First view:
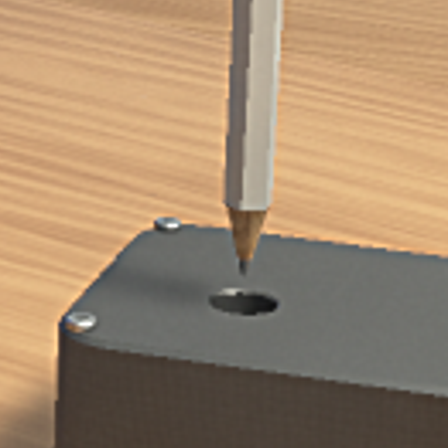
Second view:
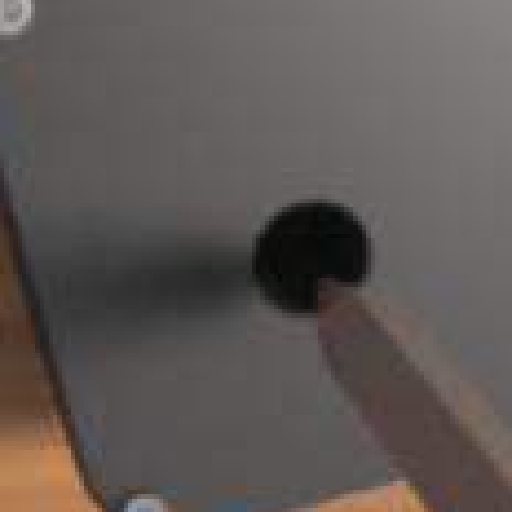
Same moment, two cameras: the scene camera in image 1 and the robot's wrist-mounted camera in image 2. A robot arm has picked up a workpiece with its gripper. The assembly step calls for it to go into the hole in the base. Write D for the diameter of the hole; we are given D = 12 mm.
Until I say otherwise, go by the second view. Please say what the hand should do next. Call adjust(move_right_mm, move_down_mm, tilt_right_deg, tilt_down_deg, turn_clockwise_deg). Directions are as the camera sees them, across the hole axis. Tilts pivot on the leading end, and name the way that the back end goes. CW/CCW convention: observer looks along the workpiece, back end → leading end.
adjust(0.0, -0.7, 0, 0, 0)
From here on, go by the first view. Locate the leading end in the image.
(243, 275)
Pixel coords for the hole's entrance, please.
(244, 302)
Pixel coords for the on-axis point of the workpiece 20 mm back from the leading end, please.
(249, 167)
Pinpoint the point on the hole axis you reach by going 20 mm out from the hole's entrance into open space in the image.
(250, 195)
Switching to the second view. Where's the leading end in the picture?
(323, 283)
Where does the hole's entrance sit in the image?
(311, 260)
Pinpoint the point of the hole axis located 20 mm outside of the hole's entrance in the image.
(363, 325)
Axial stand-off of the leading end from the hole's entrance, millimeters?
5.3 mm
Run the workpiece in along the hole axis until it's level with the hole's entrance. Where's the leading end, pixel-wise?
(310, 266)
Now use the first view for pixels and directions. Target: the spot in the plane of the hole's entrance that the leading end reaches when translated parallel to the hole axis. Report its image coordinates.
(242, 303)
